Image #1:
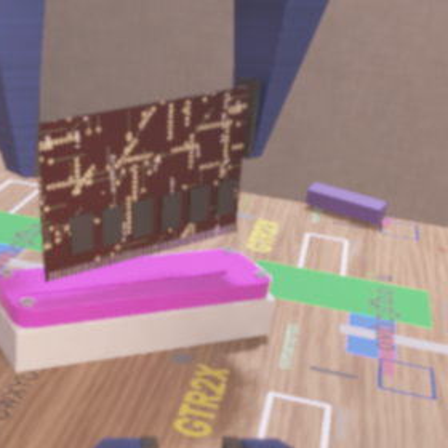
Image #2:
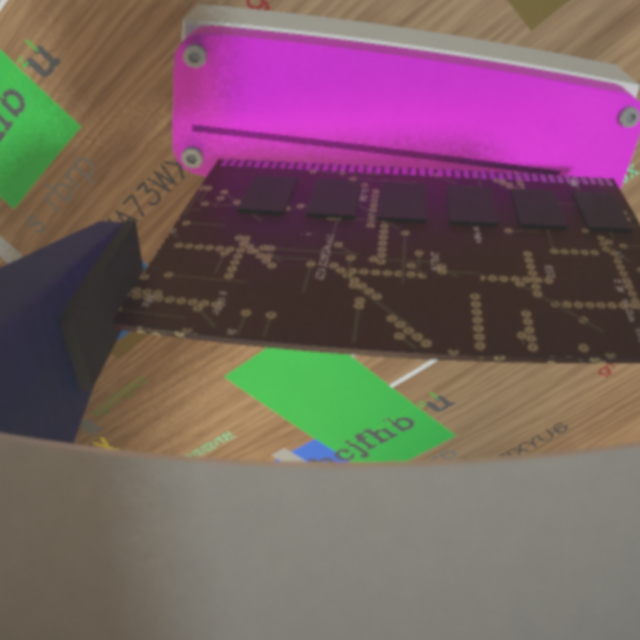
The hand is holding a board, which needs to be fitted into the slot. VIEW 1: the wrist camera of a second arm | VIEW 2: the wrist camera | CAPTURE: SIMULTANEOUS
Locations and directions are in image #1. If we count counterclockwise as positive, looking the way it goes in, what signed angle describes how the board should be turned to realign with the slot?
-7°
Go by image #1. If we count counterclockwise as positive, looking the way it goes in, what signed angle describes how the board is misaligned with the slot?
7°
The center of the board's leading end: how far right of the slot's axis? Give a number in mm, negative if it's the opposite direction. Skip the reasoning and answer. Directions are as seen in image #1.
6.2
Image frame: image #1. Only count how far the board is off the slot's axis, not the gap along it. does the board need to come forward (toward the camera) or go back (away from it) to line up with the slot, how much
forward, 4.8 mm
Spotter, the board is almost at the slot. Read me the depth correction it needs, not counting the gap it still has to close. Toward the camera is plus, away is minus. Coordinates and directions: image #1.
+4.8 mm
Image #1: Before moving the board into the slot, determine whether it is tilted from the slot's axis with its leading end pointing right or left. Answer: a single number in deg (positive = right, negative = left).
5
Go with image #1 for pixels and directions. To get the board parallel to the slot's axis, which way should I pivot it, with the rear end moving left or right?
Right
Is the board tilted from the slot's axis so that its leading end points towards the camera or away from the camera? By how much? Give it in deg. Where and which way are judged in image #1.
Away, 2°
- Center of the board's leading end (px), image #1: [145, 255]
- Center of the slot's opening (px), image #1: [127, 283]
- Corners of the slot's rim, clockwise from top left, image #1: [24, 294], [219, 272], [221, 273], [25, 296]
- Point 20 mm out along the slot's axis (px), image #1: [132, 238]
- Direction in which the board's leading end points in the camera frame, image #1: [0.02, 0.83, 0.55]
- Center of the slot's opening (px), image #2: [381, 150]
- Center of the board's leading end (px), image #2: [417, 170]
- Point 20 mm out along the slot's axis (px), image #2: [384, 190]
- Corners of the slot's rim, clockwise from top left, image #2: [199, 125], [553, 169], [551, 176], [199, 132]
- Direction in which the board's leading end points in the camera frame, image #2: [0.11, -0.45, 0.88]
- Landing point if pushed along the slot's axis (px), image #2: [413, 149]
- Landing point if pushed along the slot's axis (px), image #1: [142, 280]
